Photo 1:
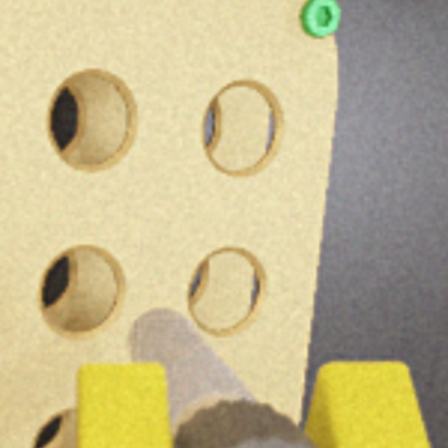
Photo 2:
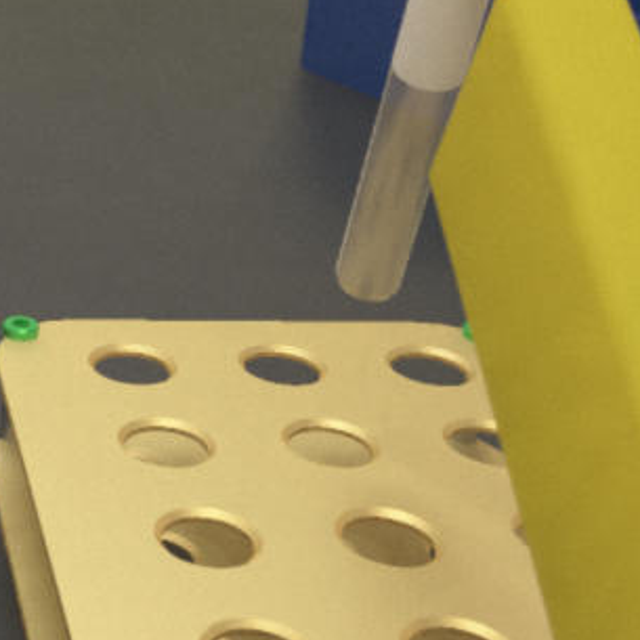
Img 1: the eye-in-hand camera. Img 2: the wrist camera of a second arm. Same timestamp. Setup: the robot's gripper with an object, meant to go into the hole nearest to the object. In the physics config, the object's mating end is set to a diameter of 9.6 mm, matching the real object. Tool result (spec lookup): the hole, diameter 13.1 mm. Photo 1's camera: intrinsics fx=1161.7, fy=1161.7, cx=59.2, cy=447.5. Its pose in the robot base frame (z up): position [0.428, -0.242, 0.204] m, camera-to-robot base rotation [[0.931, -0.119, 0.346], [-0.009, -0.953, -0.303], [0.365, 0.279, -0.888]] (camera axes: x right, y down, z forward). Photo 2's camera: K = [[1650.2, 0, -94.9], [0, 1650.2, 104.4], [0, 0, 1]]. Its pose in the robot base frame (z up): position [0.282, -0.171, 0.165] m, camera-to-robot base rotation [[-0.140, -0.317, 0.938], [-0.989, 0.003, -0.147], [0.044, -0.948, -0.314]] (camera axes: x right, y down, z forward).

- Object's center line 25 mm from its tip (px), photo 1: x=179, y=373
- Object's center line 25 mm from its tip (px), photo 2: x=402, y=157
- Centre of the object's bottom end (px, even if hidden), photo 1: x=161, y=341
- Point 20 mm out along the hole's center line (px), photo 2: x=347, y=326
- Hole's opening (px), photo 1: x=82, y=293
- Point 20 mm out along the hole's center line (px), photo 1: x=136, y=316

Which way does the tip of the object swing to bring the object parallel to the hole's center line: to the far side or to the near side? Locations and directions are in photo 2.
Near side

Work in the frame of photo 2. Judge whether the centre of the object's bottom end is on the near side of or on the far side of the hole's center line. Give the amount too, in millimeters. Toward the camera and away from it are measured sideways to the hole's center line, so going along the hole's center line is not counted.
Far side, 1.1 mm

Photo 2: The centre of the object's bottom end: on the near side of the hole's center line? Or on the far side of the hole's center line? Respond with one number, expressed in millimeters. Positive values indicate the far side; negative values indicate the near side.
+1.1
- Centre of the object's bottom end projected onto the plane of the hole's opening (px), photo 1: x=84, y=306
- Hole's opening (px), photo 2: x=330, y=442
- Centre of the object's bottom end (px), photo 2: x=366, y=280
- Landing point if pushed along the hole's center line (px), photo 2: x=343, y=441

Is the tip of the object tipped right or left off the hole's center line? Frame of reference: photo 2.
Left

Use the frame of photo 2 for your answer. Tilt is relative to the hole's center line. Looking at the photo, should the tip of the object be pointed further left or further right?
It should be pointed further right.

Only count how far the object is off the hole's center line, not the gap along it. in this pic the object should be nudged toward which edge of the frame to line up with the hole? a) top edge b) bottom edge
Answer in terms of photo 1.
a

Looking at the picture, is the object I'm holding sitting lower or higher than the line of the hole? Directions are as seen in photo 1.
lower
